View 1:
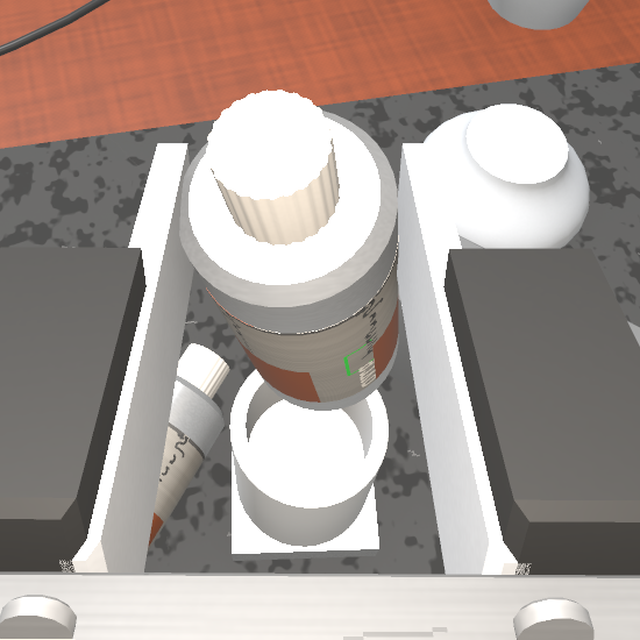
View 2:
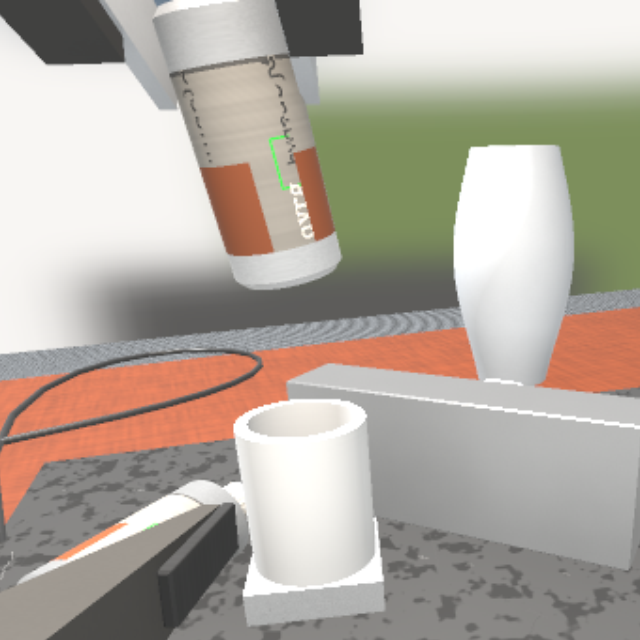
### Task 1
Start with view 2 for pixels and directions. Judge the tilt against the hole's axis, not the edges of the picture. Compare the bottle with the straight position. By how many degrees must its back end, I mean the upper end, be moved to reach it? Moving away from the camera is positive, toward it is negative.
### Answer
+6°
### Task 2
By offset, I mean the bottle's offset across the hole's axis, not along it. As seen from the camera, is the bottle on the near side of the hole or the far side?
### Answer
far
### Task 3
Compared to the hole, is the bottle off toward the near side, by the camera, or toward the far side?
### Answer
Toward the far side, 3.6 mm.
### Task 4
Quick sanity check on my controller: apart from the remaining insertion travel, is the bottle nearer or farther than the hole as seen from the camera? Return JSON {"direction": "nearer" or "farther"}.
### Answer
{"direction": "farther"}
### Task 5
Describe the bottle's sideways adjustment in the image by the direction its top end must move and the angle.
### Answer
Right, 9°
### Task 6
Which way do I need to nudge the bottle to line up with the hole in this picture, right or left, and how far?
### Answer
Left, 1.7 mm
